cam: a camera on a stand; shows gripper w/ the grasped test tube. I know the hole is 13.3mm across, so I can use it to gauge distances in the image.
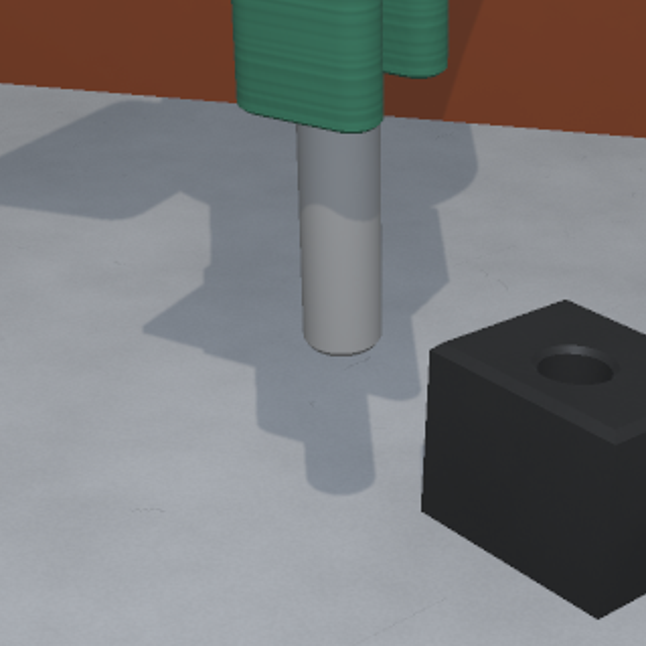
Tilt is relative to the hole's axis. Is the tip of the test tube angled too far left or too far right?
Too far right
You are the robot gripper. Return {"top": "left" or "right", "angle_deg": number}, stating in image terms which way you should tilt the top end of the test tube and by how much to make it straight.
{"top": "right", "angle_deg": 2.2}
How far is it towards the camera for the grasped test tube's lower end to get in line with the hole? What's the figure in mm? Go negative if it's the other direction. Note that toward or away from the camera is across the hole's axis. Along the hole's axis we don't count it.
-18.2
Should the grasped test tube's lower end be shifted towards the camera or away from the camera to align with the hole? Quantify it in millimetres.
Away, 18.2 mm
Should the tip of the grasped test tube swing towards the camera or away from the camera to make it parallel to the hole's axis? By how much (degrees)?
Towards, 7.2°
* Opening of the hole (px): [575, 364]
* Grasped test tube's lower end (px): [342, 337]
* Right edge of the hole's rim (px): [613, 367]
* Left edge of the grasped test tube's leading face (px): [307, 336]
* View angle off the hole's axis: 64.4°
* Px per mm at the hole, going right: 5.8
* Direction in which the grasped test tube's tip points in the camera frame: [0.00, 0.88, 0.47]
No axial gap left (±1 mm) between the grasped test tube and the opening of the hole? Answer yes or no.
No
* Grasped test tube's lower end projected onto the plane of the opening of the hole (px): [340, 397]
